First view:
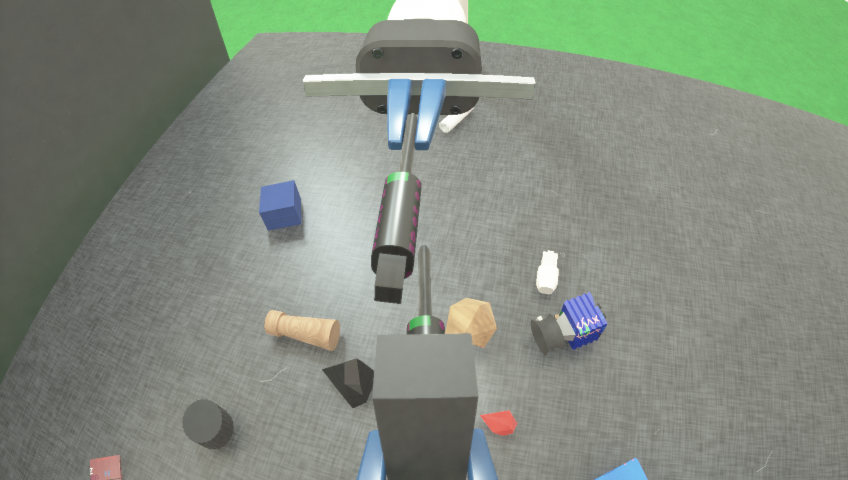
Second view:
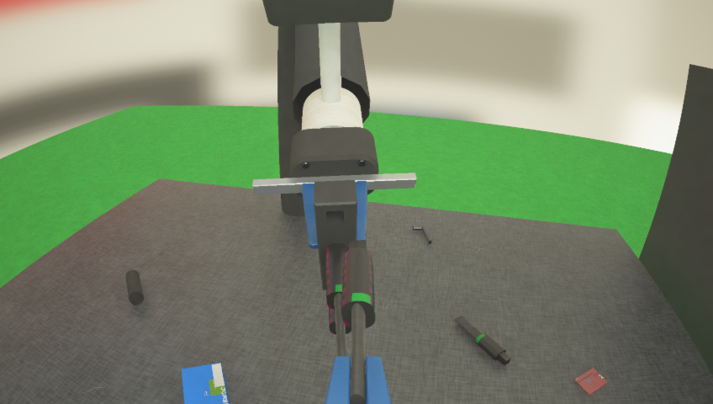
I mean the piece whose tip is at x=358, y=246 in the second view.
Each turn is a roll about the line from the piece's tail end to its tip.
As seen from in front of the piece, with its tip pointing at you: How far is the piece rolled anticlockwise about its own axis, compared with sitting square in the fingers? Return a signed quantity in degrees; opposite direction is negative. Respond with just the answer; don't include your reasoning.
-6.8
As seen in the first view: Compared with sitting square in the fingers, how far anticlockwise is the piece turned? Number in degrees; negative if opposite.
-6.8
